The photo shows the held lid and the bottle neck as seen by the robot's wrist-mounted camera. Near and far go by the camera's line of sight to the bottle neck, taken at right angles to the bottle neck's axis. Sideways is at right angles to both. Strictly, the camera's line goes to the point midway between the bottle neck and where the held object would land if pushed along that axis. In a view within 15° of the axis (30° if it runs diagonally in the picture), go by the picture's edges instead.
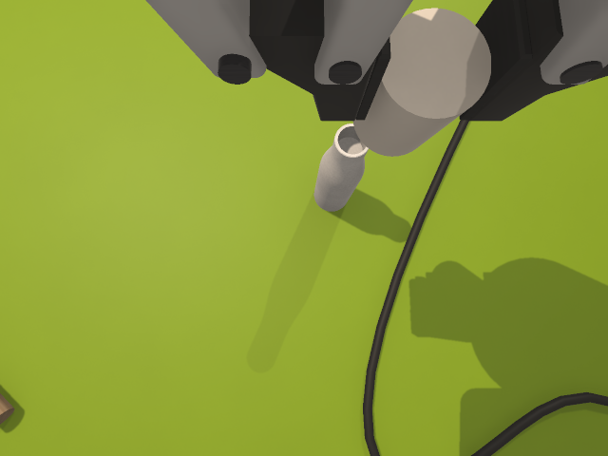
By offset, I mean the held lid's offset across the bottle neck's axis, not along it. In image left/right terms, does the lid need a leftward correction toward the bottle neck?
Yes

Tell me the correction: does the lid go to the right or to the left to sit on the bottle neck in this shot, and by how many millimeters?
To the left, 7.3 millimeters

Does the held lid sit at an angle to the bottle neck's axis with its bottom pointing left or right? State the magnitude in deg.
left, 3.4°

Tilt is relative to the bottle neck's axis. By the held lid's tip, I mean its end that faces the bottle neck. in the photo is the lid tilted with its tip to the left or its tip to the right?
left

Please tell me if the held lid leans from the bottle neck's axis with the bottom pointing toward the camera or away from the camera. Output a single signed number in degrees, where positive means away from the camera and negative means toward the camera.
6.3

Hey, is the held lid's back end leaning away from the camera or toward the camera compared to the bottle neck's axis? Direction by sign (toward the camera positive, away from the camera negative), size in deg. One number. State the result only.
6.3

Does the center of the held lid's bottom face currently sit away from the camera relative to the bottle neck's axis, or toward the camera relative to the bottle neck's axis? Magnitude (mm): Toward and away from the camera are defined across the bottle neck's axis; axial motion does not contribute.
toward, 10.4 mm

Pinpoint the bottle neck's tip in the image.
(352, 140)

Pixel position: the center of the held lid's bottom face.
(391, 118)

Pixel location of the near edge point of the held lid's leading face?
(375, 152)

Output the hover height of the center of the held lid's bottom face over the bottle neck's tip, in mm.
40.5 mm

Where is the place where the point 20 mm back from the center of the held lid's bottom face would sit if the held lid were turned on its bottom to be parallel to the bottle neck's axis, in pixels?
(423, 63)
